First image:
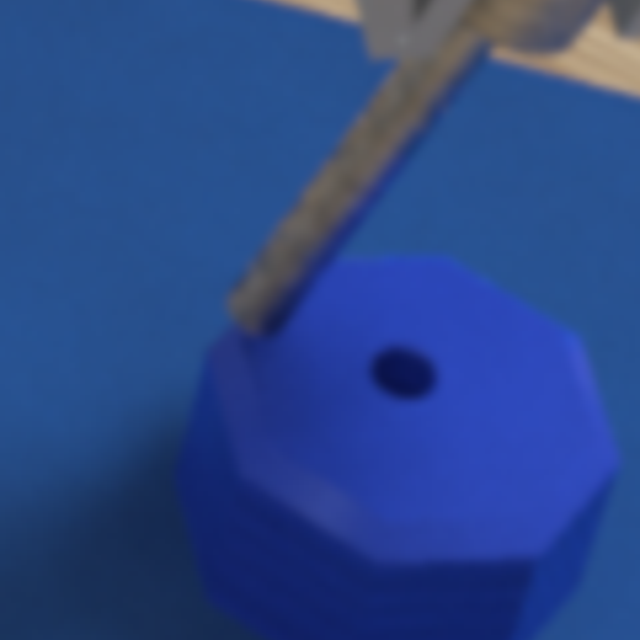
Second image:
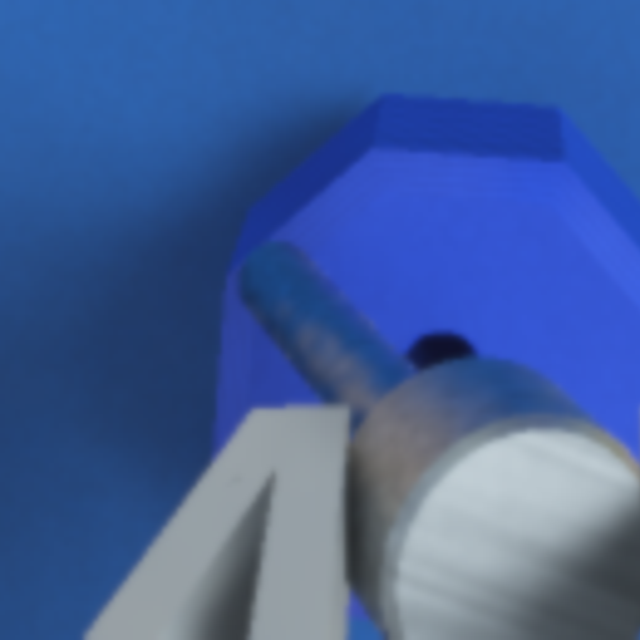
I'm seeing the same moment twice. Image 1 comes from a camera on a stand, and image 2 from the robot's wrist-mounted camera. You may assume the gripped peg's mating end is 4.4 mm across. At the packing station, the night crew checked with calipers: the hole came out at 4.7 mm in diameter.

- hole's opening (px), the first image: [403, 371]
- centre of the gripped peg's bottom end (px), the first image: [254, 312]
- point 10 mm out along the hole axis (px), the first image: [431, 275]
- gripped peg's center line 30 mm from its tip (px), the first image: [473, 19]
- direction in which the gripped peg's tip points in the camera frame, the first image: [-0.40, 0.72, 0.57]
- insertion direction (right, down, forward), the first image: [-0.07, 0.74, 0.66]
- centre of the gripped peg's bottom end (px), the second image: [276, 280]
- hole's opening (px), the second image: [441, 374]
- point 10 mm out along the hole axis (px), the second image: [437, 440]
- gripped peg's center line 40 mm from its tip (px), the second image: [519, 560]
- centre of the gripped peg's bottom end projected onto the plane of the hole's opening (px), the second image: [277, 275]
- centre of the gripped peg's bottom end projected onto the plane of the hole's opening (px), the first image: [251, 321]

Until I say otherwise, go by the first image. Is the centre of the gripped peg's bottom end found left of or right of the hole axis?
left

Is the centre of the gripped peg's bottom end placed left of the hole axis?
yes

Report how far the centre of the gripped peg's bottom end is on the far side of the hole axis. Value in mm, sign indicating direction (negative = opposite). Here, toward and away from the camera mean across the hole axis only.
0.4

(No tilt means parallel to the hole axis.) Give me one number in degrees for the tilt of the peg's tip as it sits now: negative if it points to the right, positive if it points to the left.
+17°

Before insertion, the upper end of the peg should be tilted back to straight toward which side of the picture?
Left

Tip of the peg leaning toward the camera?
Yes

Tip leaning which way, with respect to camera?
Toward the camera.
